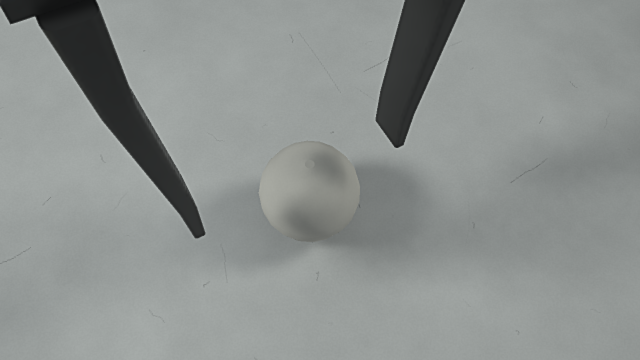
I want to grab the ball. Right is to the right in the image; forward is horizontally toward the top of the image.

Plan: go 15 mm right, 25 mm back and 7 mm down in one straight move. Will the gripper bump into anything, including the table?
No
